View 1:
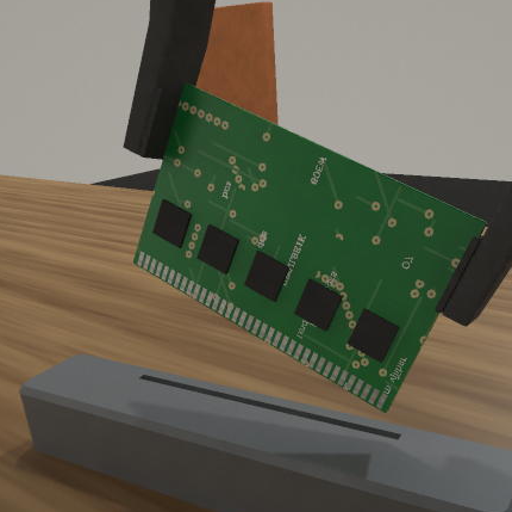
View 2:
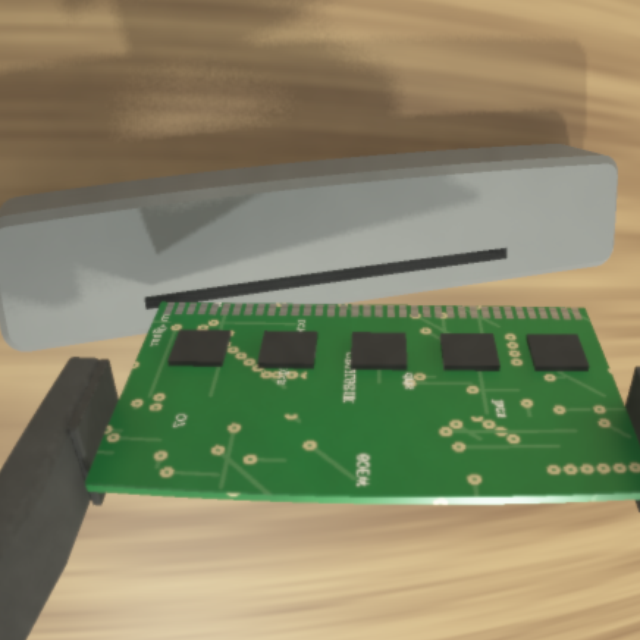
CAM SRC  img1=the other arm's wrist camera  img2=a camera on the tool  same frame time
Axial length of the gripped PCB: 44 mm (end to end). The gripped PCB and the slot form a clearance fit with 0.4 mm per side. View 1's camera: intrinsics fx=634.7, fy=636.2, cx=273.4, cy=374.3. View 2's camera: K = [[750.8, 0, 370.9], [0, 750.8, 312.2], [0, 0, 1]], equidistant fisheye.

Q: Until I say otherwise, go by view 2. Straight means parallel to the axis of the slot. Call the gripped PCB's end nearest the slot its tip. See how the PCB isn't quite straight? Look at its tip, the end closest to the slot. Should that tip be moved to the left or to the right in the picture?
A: Left
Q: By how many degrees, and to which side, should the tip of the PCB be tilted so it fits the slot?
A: 20° to the left
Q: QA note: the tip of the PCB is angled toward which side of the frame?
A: Right
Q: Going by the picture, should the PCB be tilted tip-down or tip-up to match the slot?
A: tip-down
